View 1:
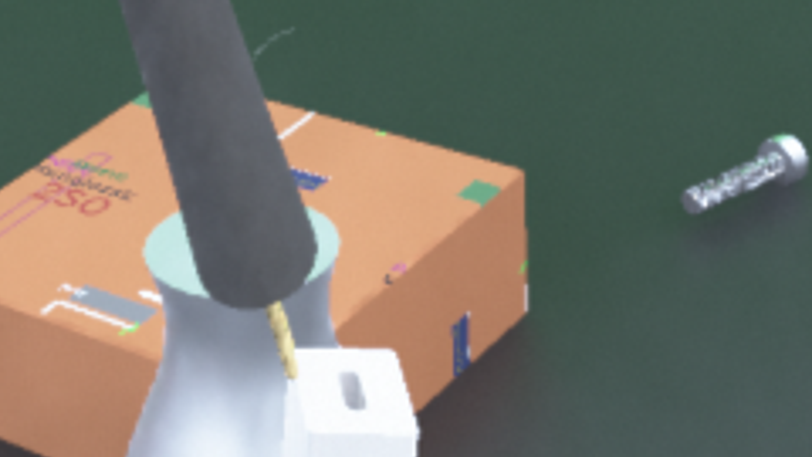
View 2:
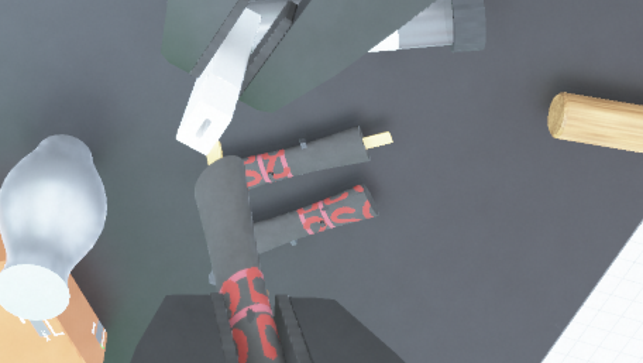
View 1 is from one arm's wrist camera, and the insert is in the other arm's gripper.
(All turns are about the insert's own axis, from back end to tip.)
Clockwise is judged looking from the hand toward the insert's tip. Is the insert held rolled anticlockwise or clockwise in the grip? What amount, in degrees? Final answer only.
22 degrees clockwise

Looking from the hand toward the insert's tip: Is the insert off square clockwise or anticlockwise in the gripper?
Clockwise

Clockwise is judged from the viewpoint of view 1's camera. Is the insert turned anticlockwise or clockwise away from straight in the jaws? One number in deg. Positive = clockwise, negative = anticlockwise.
22

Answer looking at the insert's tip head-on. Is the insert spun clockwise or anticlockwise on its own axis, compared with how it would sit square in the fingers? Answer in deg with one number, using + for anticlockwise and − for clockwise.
22
